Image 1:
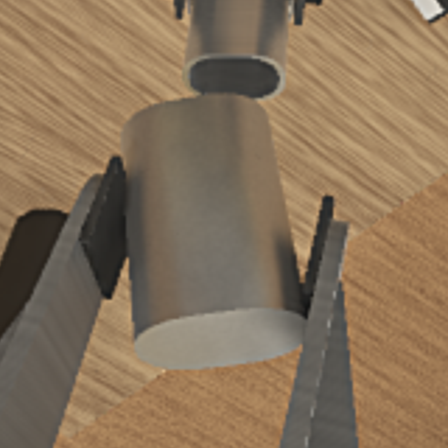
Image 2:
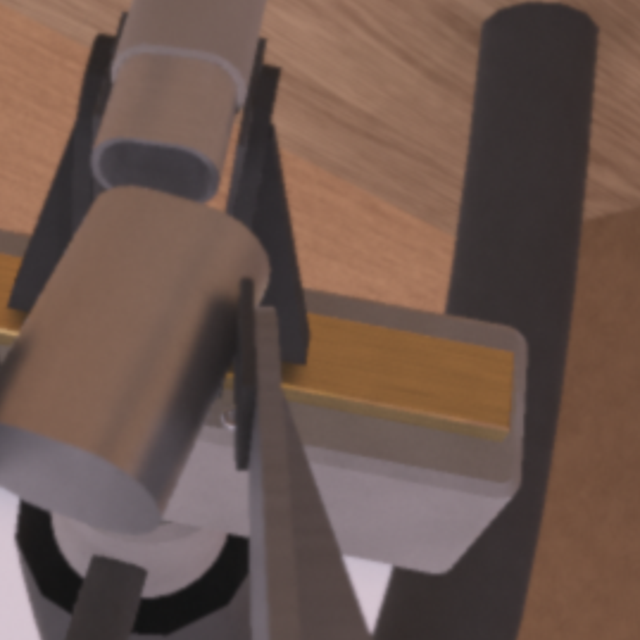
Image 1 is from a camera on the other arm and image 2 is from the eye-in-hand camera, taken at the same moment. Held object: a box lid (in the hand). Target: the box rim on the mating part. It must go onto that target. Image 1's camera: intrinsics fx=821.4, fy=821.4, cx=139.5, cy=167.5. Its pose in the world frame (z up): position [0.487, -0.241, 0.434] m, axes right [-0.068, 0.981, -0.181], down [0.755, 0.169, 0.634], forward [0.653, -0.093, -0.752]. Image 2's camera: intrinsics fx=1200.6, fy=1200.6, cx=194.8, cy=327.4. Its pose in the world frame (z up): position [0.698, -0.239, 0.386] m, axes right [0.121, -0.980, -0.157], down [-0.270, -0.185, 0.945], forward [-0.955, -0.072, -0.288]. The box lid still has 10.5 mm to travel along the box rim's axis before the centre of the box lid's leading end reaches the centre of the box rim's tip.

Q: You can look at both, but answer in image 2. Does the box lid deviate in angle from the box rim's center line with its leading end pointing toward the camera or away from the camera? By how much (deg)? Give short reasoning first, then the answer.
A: If it were straight, the box lid would be seen about 53° from end-on
It's seen about 55° from end-on
Its rear end leans 55 - 53 = 2° away from the camera, so its leading end points toward the camera
Answer: Toward, 2°
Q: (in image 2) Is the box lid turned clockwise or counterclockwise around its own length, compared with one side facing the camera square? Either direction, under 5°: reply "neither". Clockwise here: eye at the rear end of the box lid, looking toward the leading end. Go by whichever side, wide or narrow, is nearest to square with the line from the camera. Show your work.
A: Across its leading end, its midline runs from (93, 219) to (270, 270)
Square to the camera, that would run from (95, 200) to (264, 287)
So it's rolled about 19° counterclockwise
Answer: Counterclockwise
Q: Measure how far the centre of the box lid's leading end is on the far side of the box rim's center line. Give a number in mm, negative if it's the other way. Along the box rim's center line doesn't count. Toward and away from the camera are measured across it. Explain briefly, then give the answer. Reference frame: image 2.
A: Image 2: leading end at (180, 244), box rim at (155, 173)
Image 1: leading end at (194, 132), box rim at (233, 78)
Let g be the gap along the axis, d the offset away from image 2's camera, and s the offset to the right in image 2
s ≈ 5.0 mm
In image 2 it looks 7.4 mm out along the axis: 0.76 g + 0.65 d - 0.01 s = 7.4
In image 1 it looks 8.5 mm out along the axis: 0.77 g - 0.63 d - 0.04 s = 8.5
Solving: g = 10.6 mm, d = -0.9 mm
Answer: -0.9
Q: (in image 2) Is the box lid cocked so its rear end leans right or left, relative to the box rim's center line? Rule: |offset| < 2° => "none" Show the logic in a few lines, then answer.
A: Leading end at (180, 244)
30 mm back along its center line: (73, 452)
If it were straight, that would be at (127, 466)
The difference has a component of 55.7 px left
At about 9.51 px/mm, that's 55.7 / 9.51 = 5.9 mm
Its rear end leans asin(5.9 / 30) = 11° that way, so its leading end points right
Answer: Left
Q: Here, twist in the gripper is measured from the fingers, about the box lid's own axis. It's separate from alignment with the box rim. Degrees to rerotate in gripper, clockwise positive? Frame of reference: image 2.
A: +3°
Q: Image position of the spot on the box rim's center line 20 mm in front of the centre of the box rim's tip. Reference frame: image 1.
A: (223, 186)
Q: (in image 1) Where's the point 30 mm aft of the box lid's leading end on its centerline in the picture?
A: (218, 316)
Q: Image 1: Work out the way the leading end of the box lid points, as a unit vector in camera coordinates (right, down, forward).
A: [-0.07, -0.82, 0.57]
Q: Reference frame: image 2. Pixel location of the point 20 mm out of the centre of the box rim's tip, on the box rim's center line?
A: (121, 302)
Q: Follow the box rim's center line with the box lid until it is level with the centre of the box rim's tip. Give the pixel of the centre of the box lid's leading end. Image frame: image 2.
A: (196, 178)
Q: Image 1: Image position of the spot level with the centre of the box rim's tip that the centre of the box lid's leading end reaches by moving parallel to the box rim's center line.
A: (201, 78)
